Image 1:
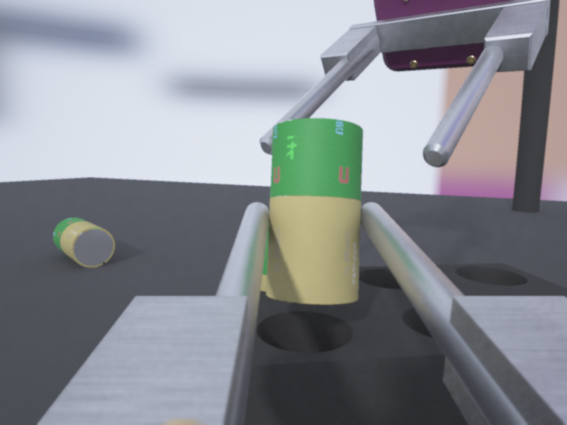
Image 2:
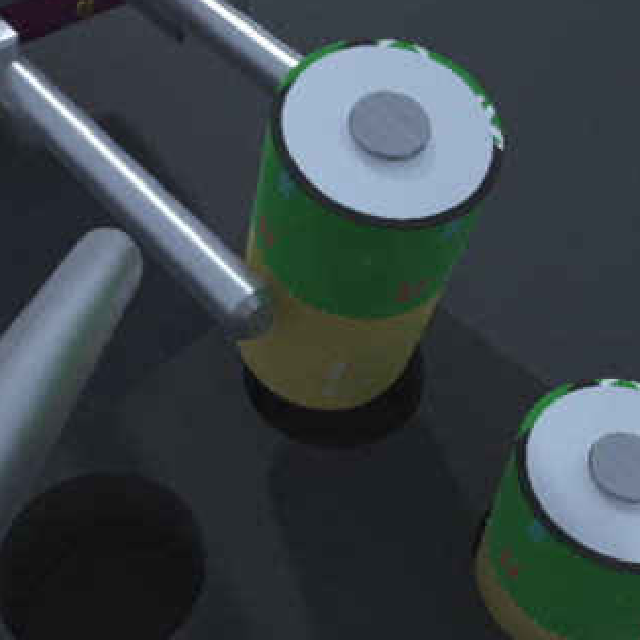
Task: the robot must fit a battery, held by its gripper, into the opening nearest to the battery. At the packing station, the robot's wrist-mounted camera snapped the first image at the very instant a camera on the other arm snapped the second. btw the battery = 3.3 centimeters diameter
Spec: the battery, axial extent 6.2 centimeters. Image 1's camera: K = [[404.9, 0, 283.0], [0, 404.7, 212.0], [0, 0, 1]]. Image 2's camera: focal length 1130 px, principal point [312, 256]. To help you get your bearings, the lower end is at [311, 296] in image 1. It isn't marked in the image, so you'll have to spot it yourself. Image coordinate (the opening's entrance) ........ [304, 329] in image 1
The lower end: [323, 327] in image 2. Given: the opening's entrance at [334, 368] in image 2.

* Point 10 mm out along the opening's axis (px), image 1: [305, 303]
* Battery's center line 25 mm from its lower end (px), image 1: [314, 227]
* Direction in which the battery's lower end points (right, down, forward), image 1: [-0.04, 1.00, -0.05]
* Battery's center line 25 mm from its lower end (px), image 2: [346, 258]
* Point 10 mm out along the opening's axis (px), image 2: [337, 338]
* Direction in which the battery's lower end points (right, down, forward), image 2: [-0.14, 0.50, 0.85]
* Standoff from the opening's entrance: 13.2 mm
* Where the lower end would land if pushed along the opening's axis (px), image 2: [320, 368]
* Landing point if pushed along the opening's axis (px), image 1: [310, 331]
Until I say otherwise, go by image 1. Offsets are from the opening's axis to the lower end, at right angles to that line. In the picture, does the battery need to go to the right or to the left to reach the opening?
It needs to go to the left.
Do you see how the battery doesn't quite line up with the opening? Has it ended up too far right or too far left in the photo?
It's ended up too far right.
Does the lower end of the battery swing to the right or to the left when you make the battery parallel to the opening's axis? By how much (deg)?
1° right
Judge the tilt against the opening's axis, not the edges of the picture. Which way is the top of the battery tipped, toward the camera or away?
away
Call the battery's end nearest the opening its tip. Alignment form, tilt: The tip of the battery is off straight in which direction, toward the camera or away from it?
The tip is off straight by 11° toward the camera.
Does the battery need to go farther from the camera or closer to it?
Farther from the camera, by 1.6 mm.
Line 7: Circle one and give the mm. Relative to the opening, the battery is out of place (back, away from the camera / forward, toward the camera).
Forward, toward the camera, 1.6 mm
